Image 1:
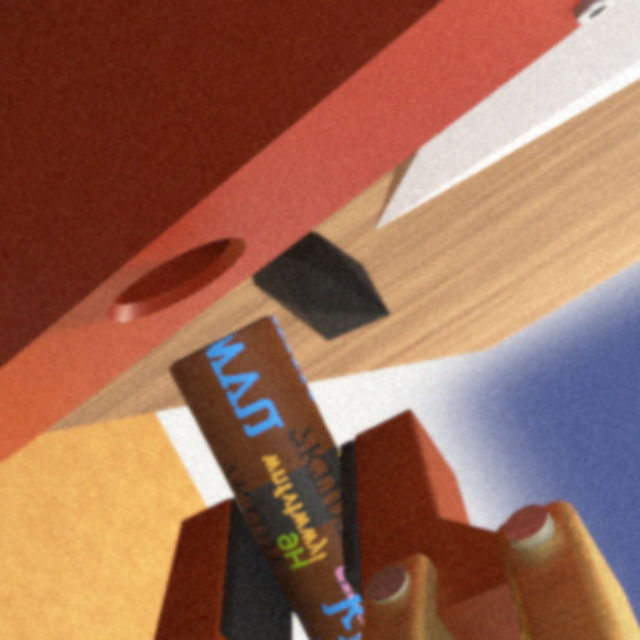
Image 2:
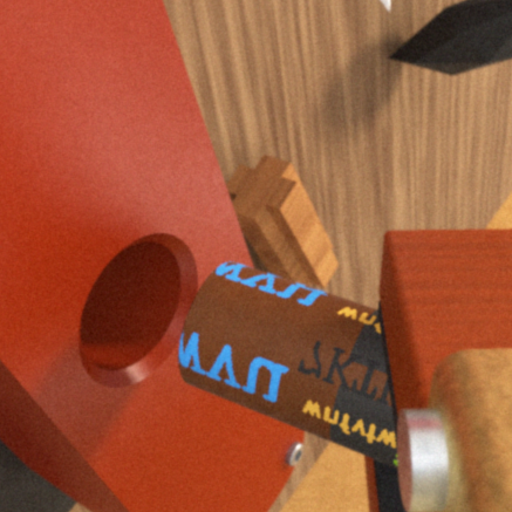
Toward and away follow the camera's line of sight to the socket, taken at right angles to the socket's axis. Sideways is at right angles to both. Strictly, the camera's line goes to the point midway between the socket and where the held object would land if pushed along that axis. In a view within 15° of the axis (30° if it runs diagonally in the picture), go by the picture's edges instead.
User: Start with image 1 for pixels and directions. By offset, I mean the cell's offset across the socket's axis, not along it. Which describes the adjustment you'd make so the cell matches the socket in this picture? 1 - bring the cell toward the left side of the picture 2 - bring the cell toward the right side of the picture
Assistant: 1
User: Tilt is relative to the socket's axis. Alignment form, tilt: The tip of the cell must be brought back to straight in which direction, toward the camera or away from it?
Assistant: The tip must be brought back 11° away from the camera.
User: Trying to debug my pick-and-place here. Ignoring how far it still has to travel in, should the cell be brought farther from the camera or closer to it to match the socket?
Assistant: Closer
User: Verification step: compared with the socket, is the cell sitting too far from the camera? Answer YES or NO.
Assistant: YES
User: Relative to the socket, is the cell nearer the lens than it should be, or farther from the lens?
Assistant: Farther
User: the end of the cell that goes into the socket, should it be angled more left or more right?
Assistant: left
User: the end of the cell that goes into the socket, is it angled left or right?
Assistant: right
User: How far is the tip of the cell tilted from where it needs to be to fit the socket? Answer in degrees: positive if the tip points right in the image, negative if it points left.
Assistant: +2°
